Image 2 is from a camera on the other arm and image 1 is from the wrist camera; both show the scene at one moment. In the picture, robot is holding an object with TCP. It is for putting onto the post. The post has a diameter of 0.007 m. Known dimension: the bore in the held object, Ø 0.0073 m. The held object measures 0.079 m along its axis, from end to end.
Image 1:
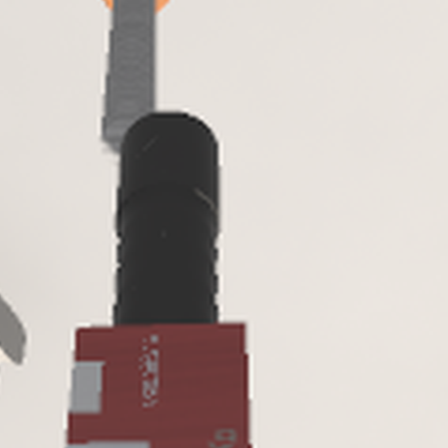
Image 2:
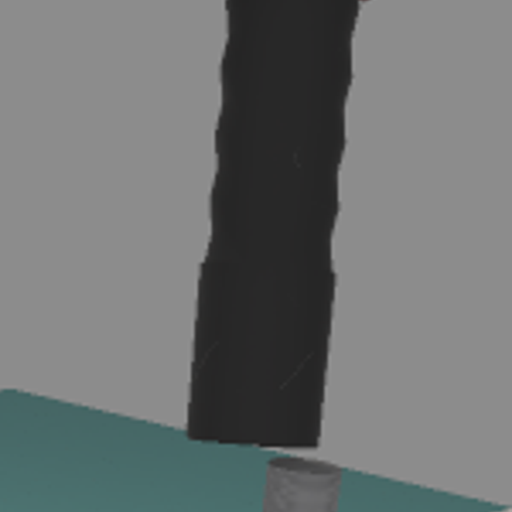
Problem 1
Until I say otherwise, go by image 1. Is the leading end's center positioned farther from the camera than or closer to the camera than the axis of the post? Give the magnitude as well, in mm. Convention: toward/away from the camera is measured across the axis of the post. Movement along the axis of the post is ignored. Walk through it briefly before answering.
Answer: Image 1: leading end at (169, 151), post at (127, 143)
Image 2: leading end at (251, 444), post at (305, 465)
Let g be the gap along the axis, d the offset away from image 1's camera, and s the offset to the right in image 1
s ≈ 5.2 mm
In image 1 it looks 0.6 mm out along the axis: 0.41 g + 0.91 d - 0.03 s = 0.6
In image 2 it looks 1.4 mm out along the axis: 0.98 g + 0.19 d - 0.05 s = 1.4
Solving: g = 1.7 mm, d = 0.1 mm
So: Farther, 0.1 mm
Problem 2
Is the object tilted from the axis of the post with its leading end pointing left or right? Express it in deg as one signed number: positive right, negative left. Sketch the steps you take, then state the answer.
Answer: Leading end at (169, 151)
30 mm back along its center line: (165, 305)
If it were straight, that would be at (170, 268)
The difference has a component of 3.9 px left
At about 9.23 px/mm, that's 3.9 / 9.23 = 0.4 mm
Its tail end leans asin(0.4 / 30) = 1° that way, so its leading end points right
So: 1
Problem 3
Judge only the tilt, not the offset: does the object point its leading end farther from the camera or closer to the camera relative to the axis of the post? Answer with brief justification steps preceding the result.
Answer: If it were straight, the object would be seen about 25° from end-on
It's seen about 34° from end-on
Its tail end leans 34 - 25 = 9° farther from the camera, so its leading end points closer to the camera
So: Closer
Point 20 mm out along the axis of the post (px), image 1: (124, 216)
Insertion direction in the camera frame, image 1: [0.00, -0.52, 0.85]
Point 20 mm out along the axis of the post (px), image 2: (333, 240)
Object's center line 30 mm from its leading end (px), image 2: (283, 98)
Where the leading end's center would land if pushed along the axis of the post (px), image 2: (249, 461)
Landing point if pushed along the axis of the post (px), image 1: (169, 145)
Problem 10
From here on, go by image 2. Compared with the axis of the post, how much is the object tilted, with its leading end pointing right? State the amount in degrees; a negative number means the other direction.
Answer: 1
